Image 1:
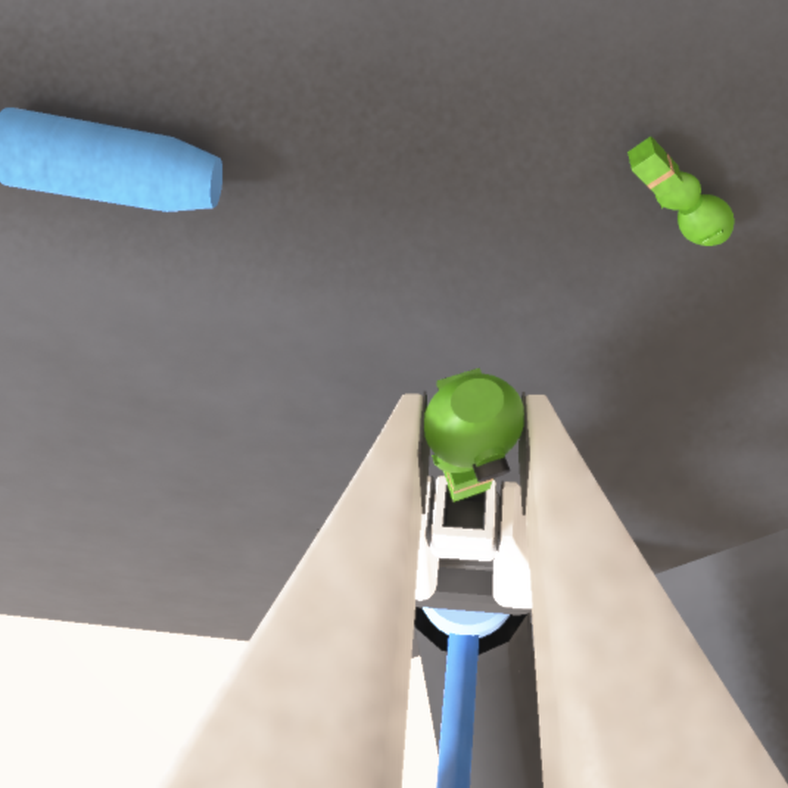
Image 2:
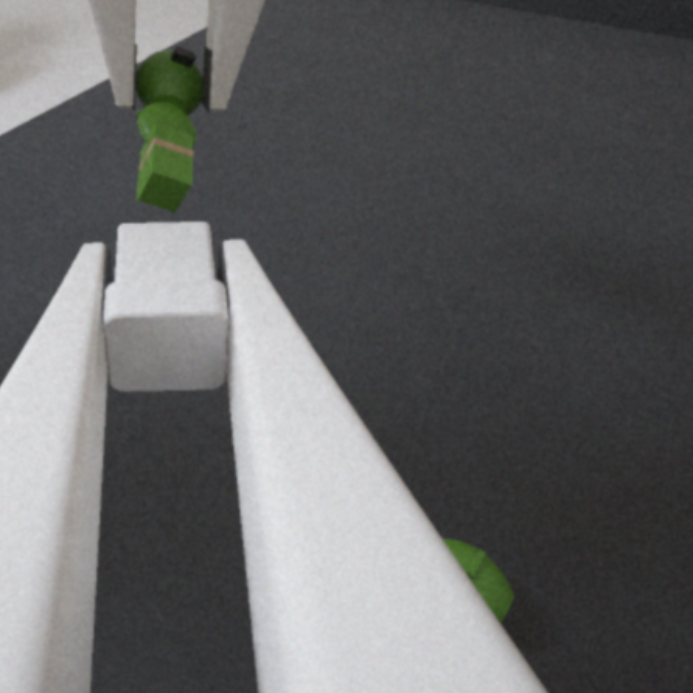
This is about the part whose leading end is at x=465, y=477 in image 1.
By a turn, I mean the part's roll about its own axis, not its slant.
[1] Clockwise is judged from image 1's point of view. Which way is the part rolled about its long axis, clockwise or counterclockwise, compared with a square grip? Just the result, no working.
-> counterclockwise

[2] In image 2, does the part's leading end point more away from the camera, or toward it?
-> toward
